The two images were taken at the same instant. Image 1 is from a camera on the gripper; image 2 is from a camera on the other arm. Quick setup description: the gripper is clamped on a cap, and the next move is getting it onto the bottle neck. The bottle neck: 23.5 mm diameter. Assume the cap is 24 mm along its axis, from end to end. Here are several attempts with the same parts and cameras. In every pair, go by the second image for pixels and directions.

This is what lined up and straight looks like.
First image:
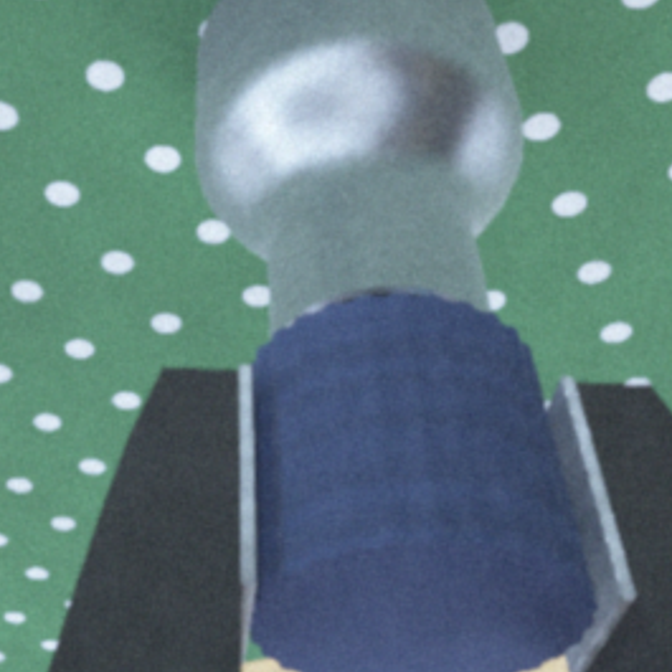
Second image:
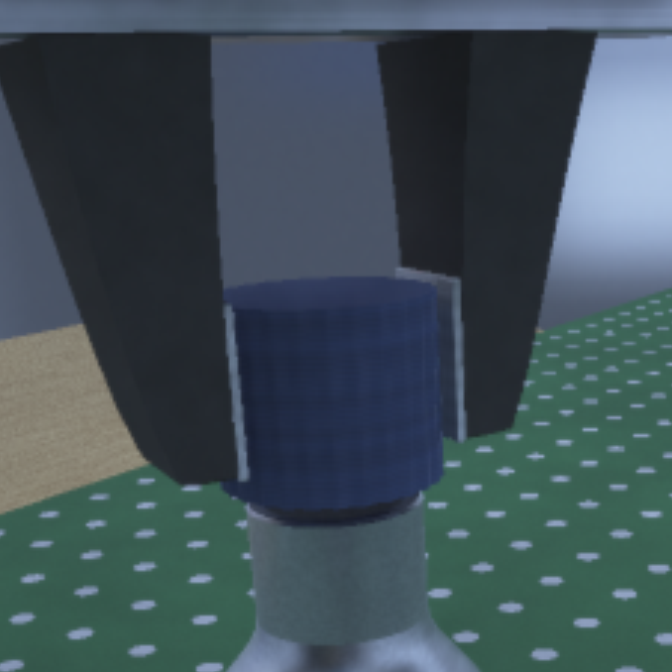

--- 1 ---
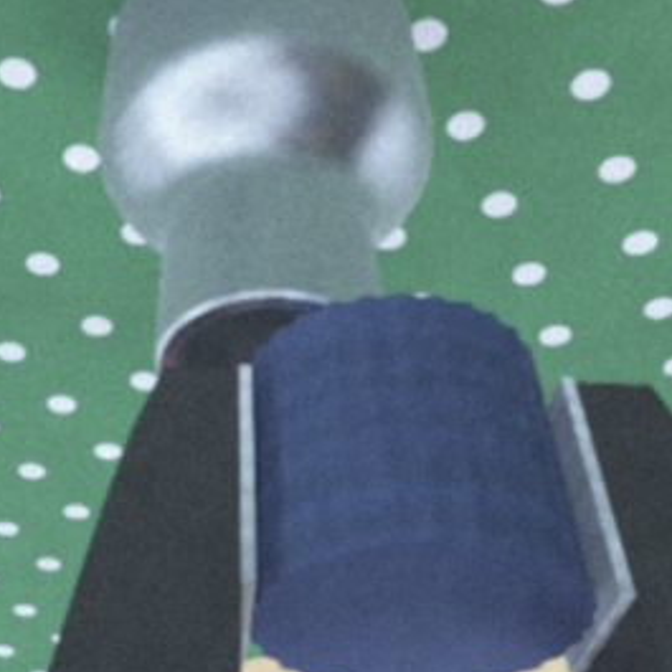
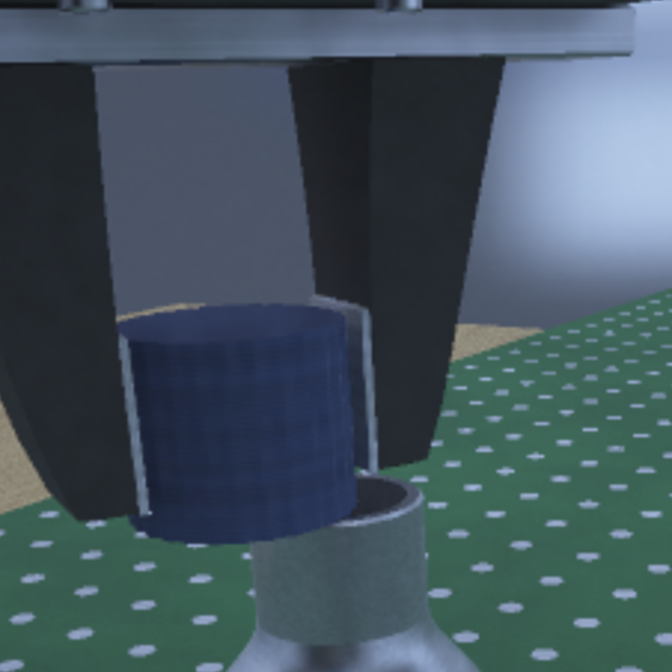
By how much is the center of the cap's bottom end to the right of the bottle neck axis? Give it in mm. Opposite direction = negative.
-12
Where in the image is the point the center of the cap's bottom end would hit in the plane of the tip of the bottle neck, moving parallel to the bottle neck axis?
(244, 509)

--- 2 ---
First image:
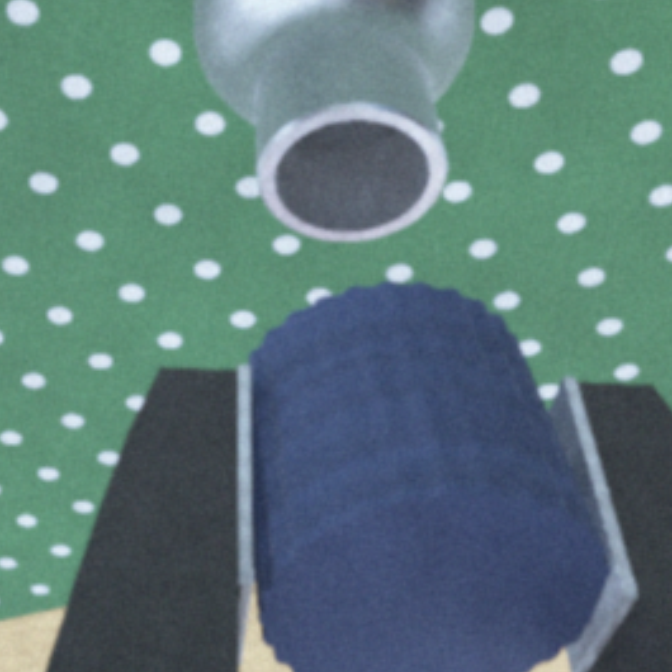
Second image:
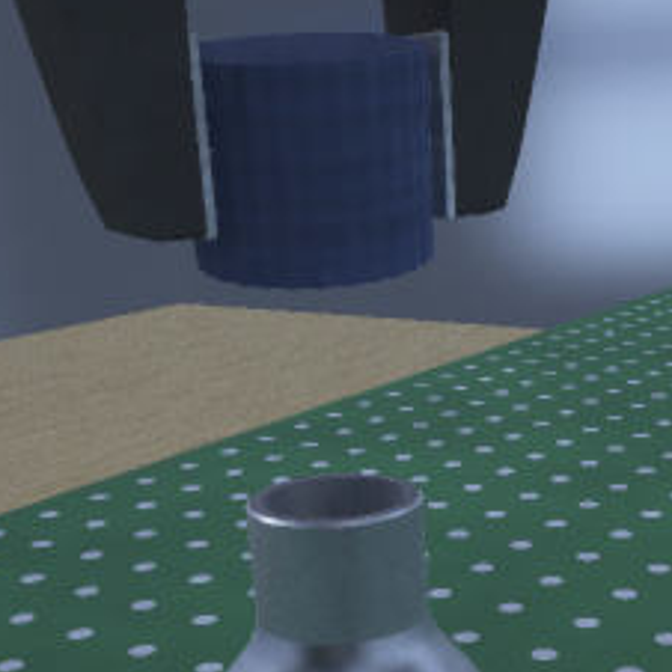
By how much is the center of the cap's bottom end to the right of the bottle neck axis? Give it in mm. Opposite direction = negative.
0
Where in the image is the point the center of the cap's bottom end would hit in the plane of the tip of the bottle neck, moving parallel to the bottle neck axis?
(333, 497)
